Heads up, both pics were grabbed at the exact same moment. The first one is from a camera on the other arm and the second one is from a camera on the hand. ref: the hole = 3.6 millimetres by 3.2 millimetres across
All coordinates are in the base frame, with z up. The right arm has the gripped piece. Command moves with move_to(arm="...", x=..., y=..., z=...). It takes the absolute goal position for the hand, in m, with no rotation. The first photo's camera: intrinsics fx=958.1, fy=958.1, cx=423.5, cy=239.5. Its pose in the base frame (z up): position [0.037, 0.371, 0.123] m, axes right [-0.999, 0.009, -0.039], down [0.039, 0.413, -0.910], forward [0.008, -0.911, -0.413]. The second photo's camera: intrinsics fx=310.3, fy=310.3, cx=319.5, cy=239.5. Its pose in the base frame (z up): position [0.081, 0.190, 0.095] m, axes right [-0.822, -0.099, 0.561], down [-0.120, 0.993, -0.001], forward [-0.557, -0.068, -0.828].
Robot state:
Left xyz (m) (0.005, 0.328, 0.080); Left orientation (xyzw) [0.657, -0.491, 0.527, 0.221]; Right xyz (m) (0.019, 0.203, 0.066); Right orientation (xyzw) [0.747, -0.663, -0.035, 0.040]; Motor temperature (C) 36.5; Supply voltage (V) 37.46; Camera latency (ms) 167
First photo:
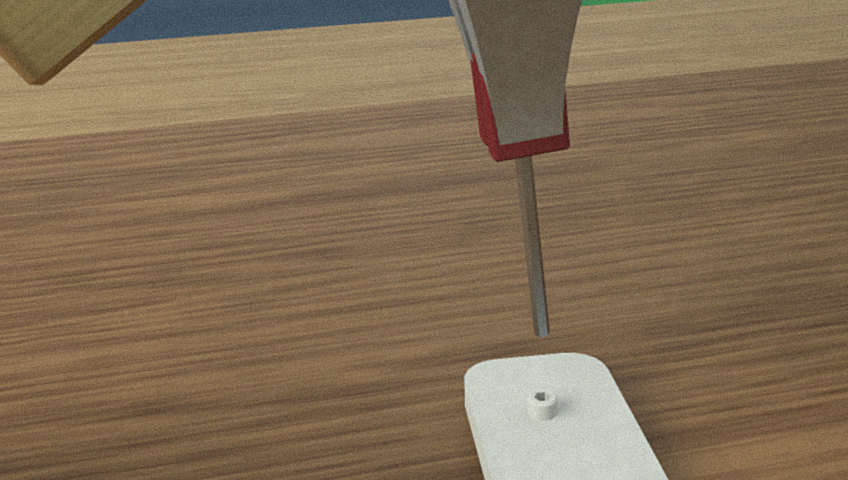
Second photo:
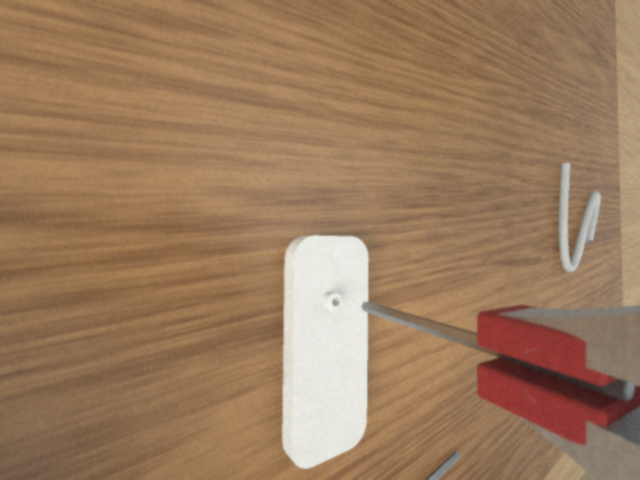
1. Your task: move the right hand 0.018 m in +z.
move_to(arm="right", x=0.019, y=0.203, z=0.084)
